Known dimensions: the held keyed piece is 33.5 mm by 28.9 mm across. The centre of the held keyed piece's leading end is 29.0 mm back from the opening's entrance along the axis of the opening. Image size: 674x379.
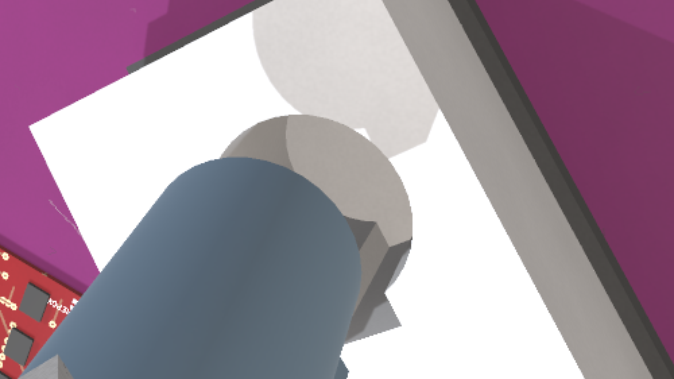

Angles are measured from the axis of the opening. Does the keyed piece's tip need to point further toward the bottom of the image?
Yes

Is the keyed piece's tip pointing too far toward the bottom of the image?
No

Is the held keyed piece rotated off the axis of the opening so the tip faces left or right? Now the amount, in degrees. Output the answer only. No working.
3 deg left

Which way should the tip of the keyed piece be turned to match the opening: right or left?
Right

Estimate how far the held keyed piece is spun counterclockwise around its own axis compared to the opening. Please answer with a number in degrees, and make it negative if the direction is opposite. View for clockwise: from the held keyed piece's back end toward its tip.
1

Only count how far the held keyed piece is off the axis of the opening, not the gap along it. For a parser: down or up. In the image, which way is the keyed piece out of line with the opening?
up

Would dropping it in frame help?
Yes

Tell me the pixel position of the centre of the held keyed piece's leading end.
(251, 256)

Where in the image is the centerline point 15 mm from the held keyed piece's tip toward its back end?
(221, 314)

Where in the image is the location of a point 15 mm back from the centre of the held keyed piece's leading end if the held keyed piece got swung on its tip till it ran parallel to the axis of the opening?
(214, 298)

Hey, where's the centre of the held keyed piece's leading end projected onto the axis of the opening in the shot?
(252, 281)

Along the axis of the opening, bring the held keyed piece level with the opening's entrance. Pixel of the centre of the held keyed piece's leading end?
(305, 194)
